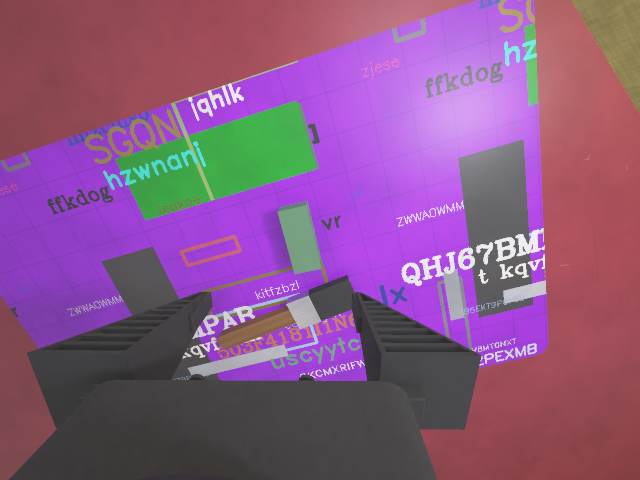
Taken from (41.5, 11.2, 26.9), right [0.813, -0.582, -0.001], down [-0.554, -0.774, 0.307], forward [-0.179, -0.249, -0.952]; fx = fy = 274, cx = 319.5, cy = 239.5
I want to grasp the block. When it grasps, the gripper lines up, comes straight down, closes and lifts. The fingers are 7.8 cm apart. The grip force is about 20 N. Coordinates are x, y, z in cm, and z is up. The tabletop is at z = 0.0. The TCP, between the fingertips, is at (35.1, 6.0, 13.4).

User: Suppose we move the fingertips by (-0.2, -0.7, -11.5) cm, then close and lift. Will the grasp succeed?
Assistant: Yes

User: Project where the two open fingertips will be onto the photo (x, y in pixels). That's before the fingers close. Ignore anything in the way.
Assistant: (260, 244) and (341, 244)
